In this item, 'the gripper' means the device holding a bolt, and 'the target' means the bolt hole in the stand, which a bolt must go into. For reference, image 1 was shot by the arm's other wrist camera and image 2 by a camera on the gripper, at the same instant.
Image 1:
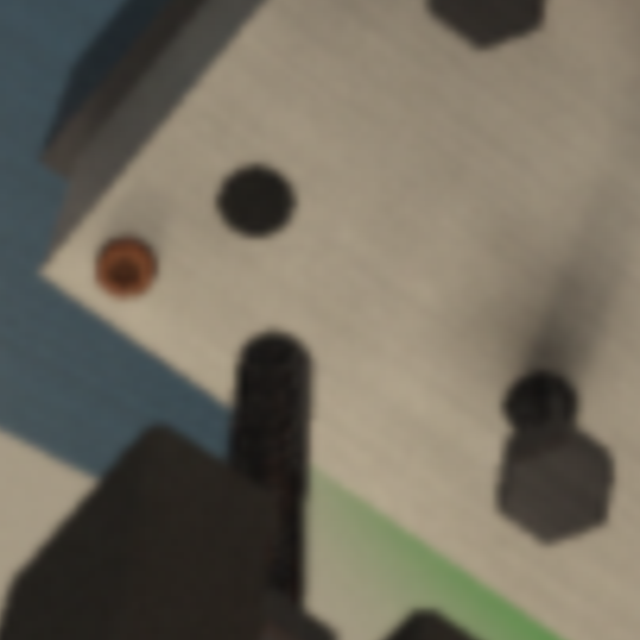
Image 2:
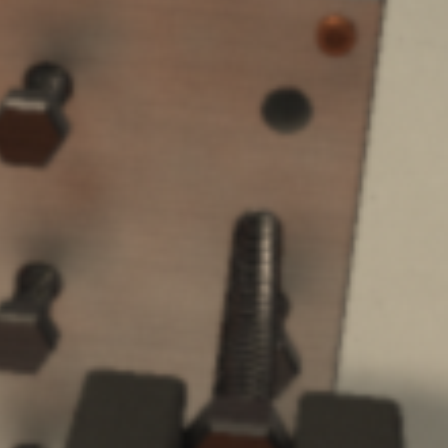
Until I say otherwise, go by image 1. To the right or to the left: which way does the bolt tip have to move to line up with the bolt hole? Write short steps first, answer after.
Tip at x=274, y=363, bolt hole at x=256, y=201
Gap along the axis ≈ 29.0 mm
Pushed straight in, it lands at x=285, y=206
Its miss has a component of 29.3 px to the right
Scale that way ≈ 11.23 px/mm
Offset = 29.3 / 11.23 = 2.6 mm
Final answer: left

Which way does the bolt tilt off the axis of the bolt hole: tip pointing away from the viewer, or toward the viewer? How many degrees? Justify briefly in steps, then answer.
Tip at x=274, y=363
10 mm back along its center line: x=270, y=431
If it were straight, that would be at x=270, y=431
The difference has a component of 0.0 px toward the viewer
At about 12.6 px/mm, that's 0.0 / 12.6 = 0.0 mm
Its rear end leans asin(0.0 / 10) = 0° that way
Final answer: 0 degrees
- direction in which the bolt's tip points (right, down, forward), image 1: [0.00, -0.23, 0.97]
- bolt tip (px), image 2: x=258, y=229
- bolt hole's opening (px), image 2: x=286, y=110
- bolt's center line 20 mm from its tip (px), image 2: x=248, y=333
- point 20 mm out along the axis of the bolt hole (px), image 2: x=281, y=183
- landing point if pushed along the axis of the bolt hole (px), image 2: x=269, y=117
